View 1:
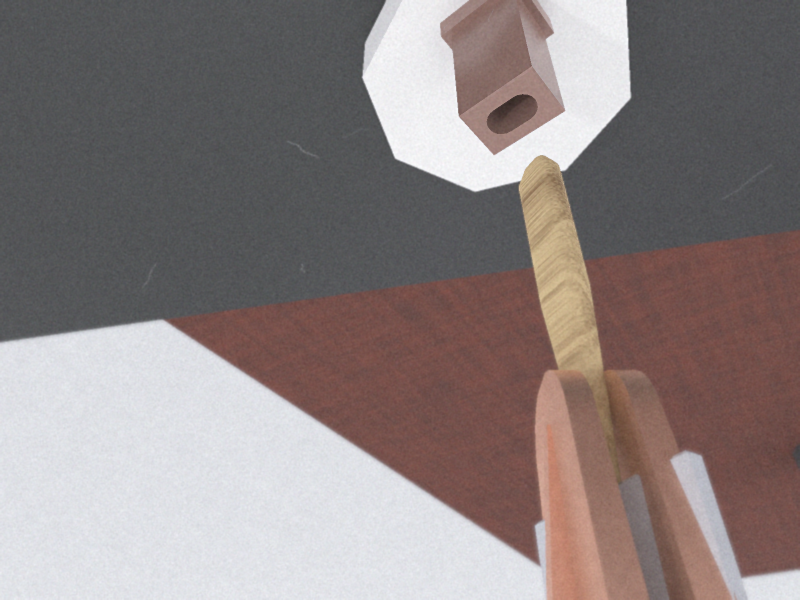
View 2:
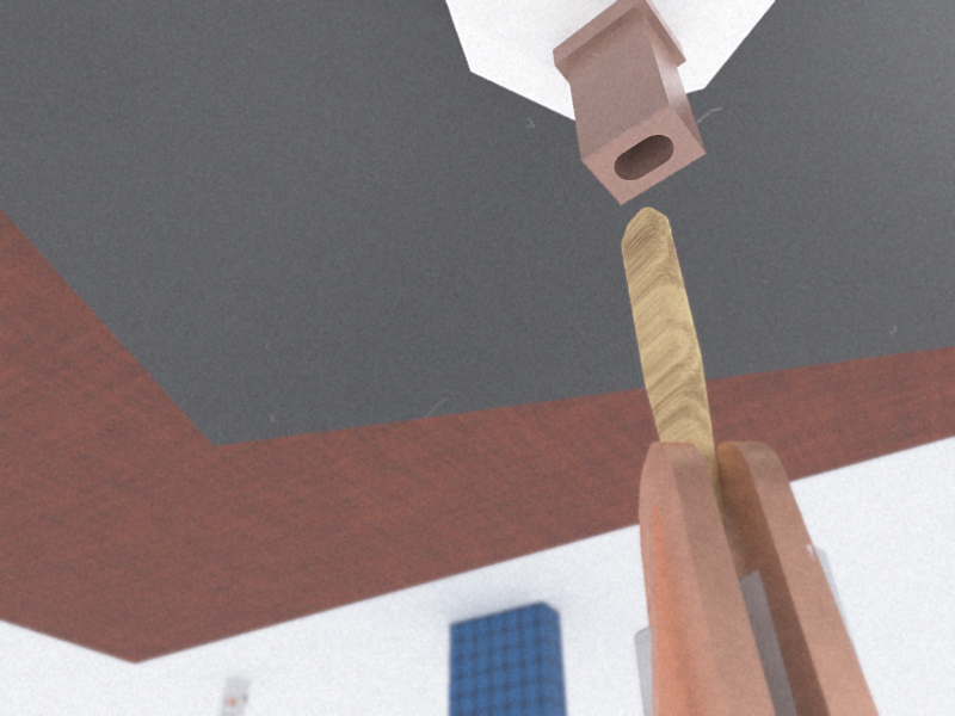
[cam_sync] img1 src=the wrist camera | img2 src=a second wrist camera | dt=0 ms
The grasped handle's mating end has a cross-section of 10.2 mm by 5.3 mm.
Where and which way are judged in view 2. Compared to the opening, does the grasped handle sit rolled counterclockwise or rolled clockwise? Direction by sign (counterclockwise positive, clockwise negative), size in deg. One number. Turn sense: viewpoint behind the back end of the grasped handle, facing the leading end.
21
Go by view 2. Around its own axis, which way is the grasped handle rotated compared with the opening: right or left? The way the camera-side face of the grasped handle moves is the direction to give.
left
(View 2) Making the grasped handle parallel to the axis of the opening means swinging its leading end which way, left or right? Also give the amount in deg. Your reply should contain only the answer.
left, 1 deg
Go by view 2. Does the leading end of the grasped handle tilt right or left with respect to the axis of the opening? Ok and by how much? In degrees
right, 1 deg
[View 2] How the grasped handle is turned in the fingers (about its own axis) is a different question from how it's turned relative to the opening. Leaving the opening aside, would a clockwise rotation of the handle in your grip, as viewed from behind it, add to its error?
Yes
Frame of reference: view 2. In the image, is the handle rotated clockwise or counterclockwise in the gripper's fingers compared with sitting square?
clockwise
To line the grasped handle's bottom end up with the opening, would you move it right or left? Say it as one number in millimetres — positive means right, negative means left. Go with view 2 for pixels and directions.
2.9
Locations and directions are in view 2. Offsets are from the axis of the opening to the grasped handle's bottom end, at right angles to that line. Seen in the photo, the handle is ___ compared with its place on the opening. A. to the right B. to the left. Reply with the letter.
B
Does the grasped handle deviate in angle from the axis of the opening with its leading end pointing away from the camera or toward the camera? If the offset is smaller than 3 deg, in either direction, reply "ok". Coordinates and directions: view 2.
ok
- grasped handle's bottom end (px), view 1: (536, 166)
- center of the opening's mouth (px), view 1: (511, 114)
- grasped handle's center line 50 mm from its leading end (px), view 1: (580, 368)
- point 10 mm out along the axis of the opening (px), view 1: (516, 141)
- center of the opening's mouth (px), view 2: (643, 158)
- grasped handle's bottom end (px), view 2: (641, 219)
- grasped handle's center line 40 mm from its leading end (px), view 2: (677, 394)
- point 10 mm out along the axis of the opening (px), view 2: (651, 189)
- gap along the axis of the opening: 18.5 mm
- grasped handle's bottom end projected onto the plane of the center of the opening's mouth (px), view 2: (628, 158)
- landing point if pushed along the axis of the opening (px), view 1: (525, 114)
